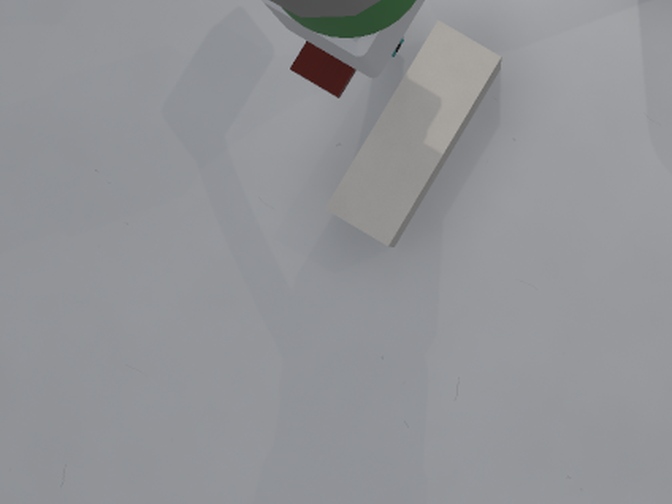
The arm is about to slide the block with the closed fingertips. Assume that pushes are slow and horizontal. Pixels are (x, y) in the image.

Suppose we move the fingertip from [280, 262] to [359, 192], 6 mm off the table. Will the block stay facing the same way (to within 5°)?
Yes.
